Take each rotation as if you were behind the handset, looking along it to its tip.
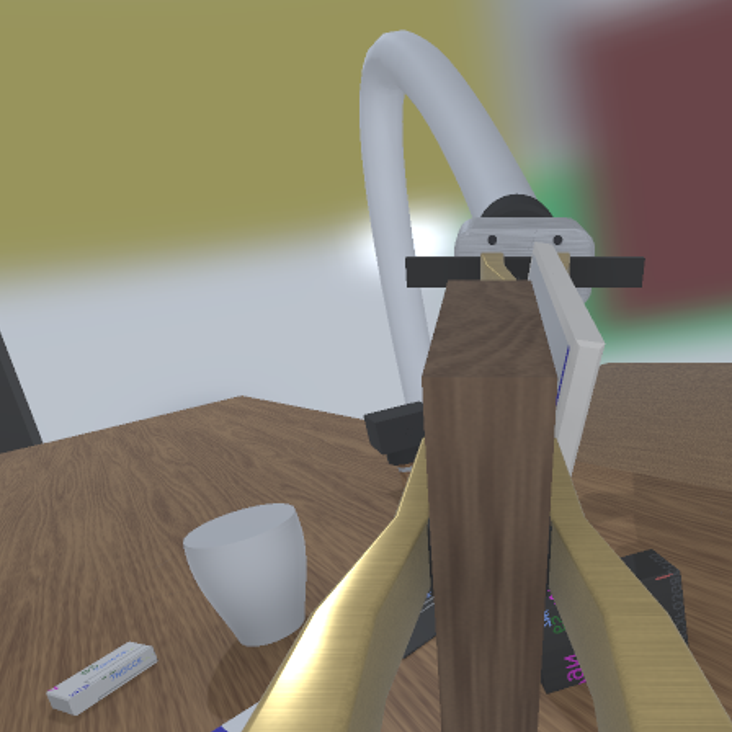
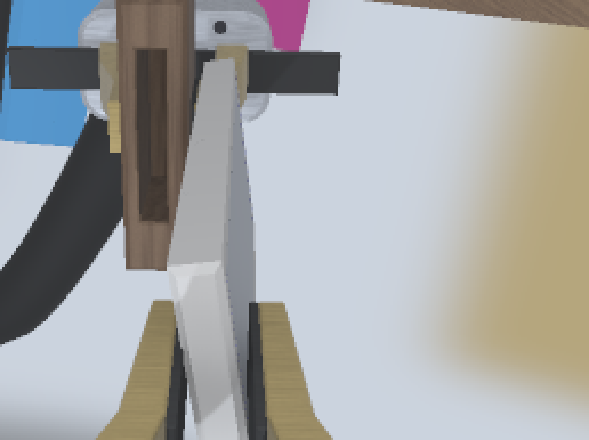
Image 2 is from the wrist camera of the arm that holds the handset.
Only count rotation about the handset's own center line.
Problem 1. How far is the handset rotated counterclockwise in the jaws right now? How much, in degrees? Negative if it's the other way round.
+8
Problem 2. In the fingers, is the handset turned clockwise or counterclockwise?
Counterclockwise
